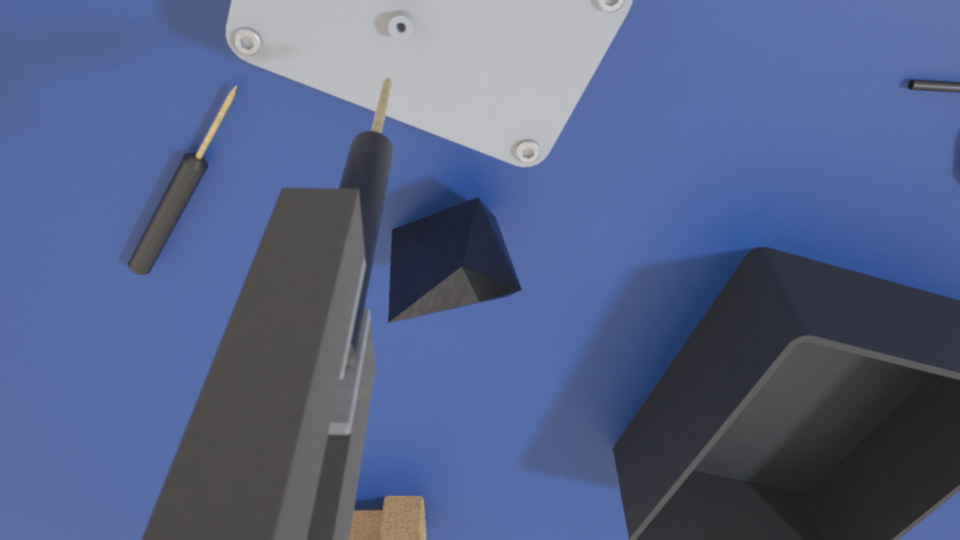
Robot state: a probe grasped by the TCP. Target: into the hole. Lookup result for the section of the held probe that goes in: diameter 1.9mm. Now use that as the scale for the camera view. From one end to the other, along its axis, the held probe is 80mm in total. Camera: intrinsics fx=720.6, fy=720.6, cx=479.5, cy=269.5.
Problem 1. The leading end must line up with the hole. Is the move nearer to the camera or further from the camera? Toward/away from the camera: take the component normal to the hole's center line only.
nearer
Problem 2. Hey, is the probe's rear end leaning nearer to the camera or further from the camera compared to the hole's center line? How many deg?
0°
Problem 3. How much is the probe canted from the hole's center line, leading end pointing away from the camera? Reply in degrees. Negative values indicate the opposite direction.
0
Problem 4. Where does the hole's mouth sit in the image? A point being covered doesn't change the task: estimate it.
[400, 28]
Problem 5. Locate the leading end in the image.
[388, 77]
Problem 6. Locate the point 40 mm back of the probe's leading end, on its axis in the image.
[364, 182]
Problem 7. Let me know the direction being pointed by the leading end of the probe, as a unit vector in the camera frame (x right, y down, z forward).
[0.00, -0.63, 0.78]
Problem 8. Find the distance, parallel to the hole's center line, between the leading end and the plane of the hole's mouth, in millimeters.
20.7 mm
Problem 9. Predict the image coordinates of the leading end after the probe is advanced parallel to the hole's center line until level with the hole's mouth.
[397, 39]
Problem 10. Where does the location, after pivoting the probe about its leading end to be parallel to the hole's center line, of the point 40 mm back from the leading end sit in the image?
[364, 180]
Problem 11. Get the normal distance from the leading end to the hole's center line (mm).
2.8 mm
